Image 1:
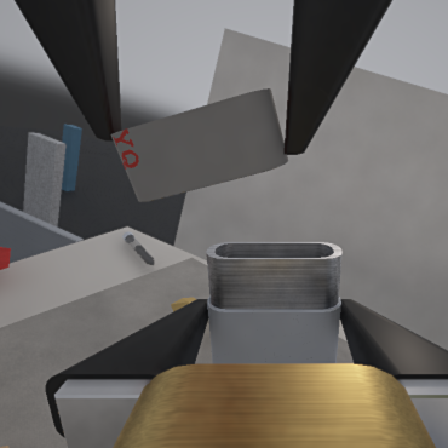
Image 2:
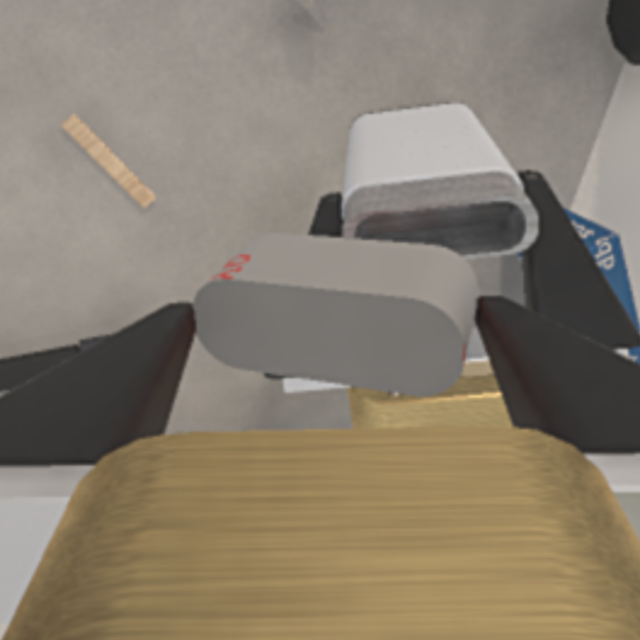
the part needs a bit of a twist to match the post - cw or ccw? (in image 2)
ccw

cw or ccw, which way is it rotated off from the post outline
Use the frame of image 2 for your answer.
cw

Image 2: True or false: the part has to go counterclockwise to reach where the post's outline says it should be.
True.

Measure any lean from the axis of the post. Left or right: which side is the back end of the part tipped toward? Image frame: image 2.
Left

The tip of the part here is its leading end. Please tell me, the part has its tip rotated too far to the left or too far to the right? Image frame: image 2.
Too far to the right.

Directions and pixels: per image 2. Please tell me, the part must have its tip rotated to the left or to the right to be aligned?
To the left.

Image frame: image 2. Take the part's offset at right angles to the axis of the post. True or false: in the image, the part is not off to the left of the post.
False

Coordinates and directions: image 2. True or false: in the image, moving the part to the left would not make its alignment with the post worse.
False

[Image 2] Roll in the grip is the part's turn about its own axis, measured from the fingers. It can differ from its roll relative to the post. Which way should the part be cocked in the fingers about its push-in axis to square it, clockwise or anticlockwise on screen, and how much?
clockwise, 2°

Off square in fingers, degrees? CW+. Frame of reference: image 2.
-2°

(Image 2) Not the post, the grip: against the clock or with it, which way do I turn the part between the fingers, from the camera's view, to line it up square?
with
